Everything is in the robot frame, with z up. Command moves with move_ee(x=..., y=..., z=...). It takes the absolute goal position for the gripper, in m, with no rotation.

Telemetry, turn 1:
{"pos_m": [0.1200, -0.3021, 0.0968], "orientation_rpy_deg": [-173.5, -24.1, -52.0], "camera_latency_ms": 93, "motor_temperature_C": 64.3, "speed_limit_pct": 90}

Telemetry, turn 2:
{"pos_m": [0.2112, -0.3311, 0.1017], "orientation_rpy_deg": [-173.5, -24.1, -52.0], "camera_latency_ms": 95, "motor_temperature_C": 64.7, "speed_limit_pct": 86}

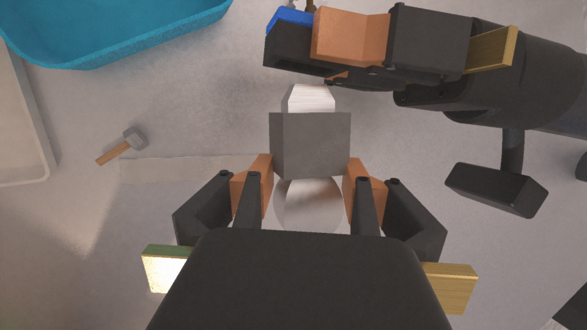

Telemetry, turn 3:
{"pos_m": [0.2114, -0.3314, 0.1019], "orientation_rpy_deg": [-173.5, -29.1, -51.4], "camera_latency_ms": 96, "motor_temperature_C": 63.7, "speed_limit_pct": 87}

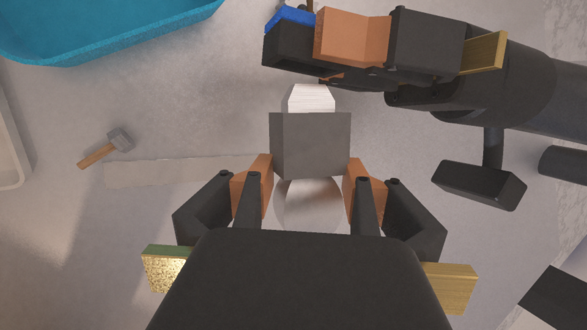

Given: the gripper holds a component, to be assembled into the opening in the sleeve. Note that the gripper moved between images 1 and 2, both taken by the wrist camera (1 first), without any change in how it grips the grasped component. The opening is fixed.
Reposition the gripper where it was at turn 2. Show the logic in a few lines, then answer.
Now at [0.2114, -0.3314, 0.1019]
Move by [-0.0002, 0.0003, -0.0002]
x: 0.2114 - 0.0002 = 0.2112
y: -0.3314 + 0.0003 = -0.3311
z: 0.1019 - 0.0002 = 0.1017
Final answer: move_ee(x=0.2112, y=-0.3311, z=0.1017)
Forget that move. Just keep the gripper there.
move_ee(x=0.2114, y=-0.3314, z=0.1019)
